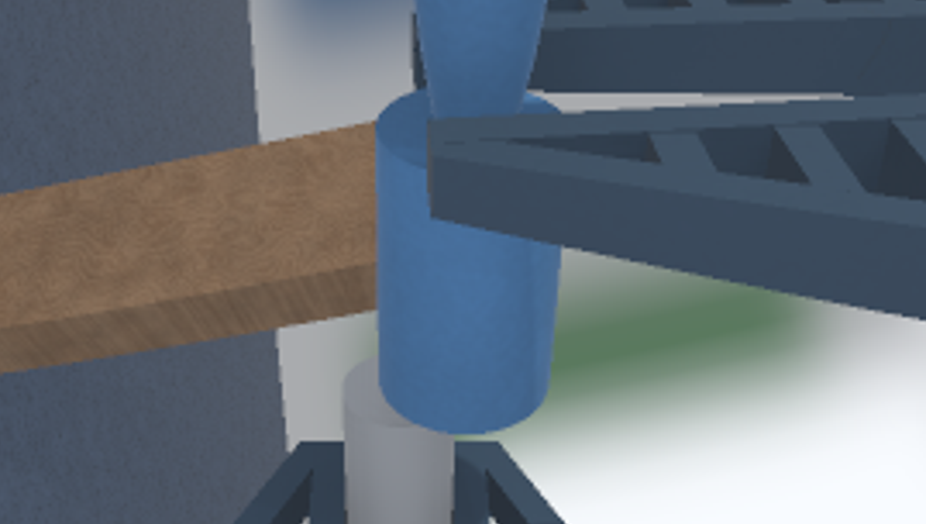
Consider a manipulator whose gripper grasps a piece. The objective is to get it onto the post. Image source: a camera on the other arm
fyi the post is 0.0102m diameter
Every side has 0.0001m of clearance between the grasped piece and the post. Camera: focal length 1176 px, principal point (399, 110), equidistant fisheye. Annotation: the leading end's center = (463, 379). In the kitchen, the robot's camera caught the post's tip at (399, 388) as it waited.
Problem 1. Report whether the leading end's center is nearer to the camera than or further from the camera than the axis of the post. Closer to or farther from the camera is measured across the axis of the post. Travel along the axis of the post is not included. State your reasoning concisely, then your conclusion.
Leading end at (463, 379), post at (399, 388)
Gap along the axis ≈ 3.0 mm
Pushed straight on, it lands at (462, 405)
Its miss has a component of 15.4 px nearer to the camera
Scale that way ≈ 7.5 px/mm
Offset = 15.4 / 7.5 = 2.1 mm
So: Nearer

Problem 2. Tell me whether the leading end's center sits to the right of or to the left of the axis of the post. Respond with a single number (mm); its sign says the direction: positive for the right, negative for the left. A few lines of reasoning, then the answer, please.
Leading end at (463, 379), post at (399, 388)
Gap along the axis ≈ 3.0 mm
Pushed straight on, it lands at (462, 405)
Its miss has a component of 63.9 px to the right
Scale that way ≈ 11.44 px/mm
Offset = 63.9 / 11.44 = 5.6 mm
So: 5.6

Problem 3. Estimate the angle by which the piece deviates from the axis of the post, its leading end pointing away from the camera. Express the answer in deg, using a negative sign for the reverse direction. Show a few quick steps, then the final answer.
If it were straight, the piece would be seen about 50° from end-on
It's seen about 50° from end-on
Its back end leans 50 - 50 = 0°
So: 0

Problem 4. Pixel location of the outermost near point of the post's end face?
(397, 427)

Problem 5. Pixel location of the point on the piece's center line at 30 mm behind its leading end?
(475, 58)

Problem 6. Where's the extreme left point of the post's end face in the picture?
(341, 387)

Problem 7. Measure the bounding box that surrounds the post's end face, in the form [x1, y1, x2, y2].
[342, 352, 456, 427]

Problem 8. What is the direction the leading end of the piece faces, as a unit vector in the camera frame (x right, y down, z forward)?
[0.00, 0.89, 0.46]

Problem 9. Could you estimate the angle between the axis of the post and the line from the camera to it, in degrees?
49°

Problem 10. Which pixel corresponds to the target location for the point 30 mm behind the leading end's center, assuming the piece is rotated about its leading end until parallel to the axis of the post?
(475, 58)

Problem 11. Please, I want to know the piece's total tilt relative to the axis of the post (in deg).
0°
